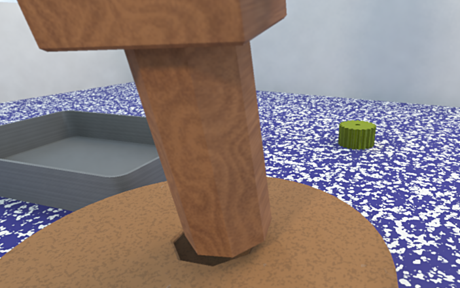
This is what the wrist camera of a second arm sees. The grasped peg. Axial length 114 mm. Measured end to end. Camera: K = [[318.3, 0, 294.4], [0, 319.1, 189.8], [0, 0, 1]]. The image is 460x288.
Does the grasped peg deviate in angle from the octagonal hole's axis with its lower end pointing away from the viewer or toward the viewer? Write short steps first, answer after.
Lower end at (229, 227)
50 mm back along its center line: (205, 121)
If it were straight, that would be at (217, 115)
The difference has a component of 3.5 px toward the viewer
At about 0.66 px/mm, that's 3.5 / 0.66 = 5.3 mm
Its tail end leans asin(5.3 / 50) = 6° that way, so its lower end points away from the viewer
Answer: Away
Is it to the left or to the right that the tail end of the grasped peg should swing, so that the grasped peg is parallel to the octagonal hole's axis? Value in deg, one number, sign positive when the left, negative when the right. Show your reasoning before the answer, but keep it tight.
Lower end at (229, 227)
50 mm back along its center line: (205, 121)
If it were straight, that would be at (217, 115)
The difference has a component of 11.8 px to the left
At about 2.77 px/mm, that's 11.8 / 2.77 = 4.3 mm
Its tail end leans asin(4.3 / 50) = 5° that way, so its lower end points to the right
Answer: -5
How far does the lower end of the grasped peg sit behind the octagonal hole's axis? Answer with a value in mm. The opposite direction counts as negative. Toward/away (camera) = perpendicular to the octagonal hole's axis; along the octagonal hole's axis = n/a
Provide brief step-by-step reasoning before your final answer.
Lower end at (229, 227), octagonal hole at (216, 236)
Gap along the axis ≈ 7.3 mm
Pushed straight in, it lands at (230, 240)
Its miss has a component of 5.7 px toward the viewer
Scale that way ≈ 1.23 px/mm
Offset = 5.7 / 1.23 = 4.6 mm
Answer: -4.6
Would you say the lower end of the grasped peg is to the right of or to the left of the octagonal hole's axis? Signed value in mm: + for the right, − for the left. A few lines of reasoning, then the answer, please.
Lower end at (229, 227), octagonal hole at (216, 236)
Gap along the axis ≈ 7.3 mm
Pushed straight in, it lands at (230, 240)
Its miss has a component of 13.4 px to the right
Scale that way ≈ 2.22 px/mm
Offset = 13.4 / 2.22 = 6.0 mm
Answer: 6.0
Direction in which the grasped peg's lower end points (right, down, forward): [0.06, 0.83, 0.56]
